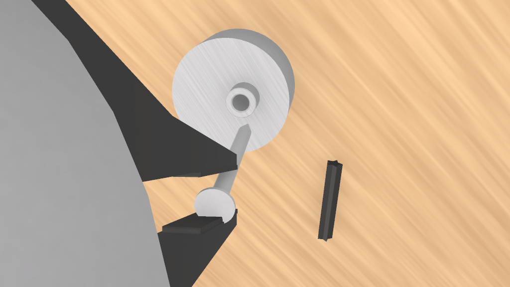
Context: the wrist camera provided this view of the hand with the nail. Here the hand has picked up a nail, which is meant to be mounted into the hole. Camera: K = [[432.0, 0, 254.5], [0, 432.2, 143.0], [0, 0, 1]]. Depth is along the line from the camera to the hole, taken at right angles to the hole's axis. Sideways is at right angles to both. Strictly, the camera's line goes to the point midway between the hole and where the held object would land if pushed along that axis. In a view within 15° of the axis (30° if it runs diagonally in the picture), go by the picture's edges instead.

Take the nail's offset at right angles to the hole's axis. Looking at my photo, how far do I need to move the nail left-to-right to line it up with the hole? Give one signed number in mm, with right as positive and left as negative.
-7.1 mm
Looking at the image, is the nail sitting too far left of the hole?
No
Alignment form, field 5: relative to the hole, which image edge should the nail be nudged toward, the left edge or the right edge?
Left edge
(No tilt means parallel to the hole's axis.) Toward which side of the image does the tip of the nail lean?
Left
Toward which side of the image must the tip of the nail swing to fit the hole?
Right
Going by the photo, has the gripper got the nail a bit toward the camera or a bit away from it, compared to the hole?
A bit toward the camera, 5.2 mm.
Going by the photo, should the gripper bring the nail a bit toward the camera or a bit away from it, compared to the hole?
A bit away from the camera, 5.2 mm.
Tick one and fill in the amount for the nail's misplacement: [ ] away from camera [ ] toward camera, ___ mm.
Toward camera, 5.2 mm
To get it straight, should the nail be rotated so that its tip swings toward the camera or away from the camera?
Toward the camera
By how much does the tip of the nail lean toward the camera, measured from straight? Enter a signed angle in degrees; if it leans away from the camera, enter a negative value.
-2°
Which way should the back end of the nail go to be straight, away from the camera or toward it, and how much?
Away from the camera, 2 degrees.
